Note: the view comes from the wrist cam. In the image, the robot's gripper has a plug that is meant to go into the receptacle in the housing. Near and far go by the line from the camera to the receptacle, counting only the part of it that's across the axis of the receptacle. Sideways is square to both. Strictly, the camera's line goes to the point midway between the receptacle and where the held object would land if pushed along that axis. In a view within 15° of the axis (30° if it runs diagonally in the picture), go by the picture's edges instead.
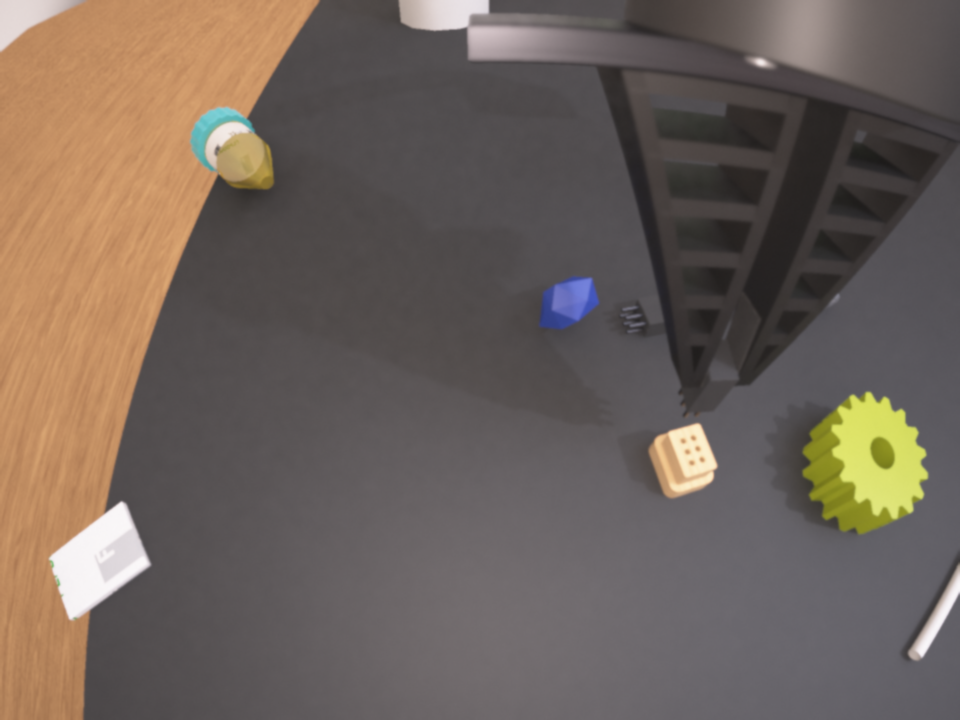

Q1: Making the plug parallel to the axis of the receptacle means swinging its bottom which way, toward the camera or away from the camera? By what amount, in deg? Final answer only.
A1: Toward, 0.6 deg

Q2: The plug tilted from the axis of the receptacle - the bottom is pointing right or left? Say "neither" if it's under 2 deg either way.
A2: neither

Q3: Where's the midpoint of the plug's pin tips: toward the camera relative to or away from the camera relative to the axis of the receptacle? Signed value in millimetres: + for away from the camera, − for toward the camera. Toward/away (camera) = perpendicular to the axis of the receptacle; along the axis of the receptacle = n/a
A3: 5.6

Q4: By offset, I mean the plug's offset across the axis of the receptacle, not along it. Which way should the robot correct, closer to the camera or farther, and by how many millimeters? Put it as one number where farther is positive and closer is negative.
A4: -5.6 mm

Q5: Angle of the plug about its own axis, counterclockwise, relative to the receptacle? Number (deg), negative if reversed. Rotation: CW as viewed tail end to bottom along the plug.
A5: -12.0

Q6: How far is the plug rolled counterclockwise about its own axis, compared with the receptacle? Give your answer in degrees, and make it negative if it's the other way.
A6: -12.0

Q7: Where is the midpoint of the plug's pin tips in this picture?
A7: (688, 404)

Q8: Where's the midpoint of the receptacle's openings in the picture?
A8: (692, 449)

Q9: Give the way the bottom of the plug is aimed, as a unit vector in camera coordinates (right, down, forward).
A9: [0.02, 0.52, 0.86]

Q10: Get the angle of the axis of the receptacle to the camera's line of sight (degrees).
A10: 30.7 deg

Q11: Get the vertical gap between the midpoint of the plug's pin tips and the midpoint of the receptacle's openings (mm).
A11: 8.0 mm

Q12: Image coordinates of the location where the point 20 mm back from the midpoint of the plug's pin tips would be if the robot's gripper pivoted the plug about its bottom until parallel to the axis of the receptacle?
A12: (714, 367)

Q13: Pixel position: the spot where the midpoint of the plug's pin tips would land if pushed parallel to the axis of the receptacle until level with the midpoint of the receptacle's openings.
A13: (679, 416)
